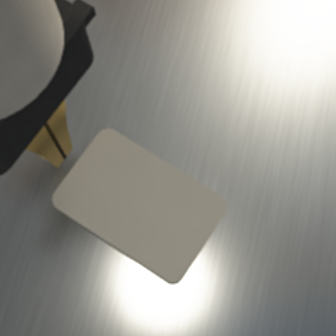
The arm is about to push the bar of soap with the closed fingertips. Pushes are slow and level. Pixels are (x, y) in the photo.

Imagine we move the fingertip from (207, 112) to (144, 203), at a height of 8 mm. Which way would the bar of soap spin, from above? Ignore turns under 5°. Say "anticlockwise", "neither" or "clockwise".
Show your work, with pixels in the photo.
In the photo, it goes mostly down.
The center of mass is at (140, 207).
The push's line passes through the center of mass.
Pushing down, through the center of mass, slides it with almost no turn.
Answer: neither
